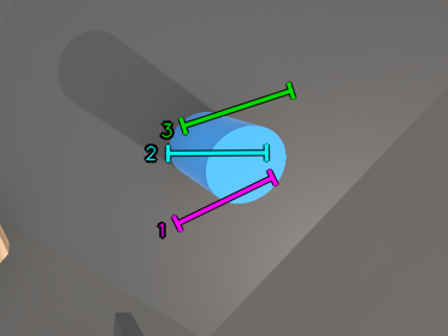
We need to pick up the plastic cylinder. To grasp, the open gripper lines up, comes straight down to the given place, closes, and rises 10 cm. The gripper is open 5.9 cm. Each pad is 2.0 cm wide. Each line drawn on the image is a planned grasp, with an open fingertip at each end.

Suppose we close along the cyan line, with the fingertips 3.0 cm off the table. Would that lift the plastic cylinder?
Yes.
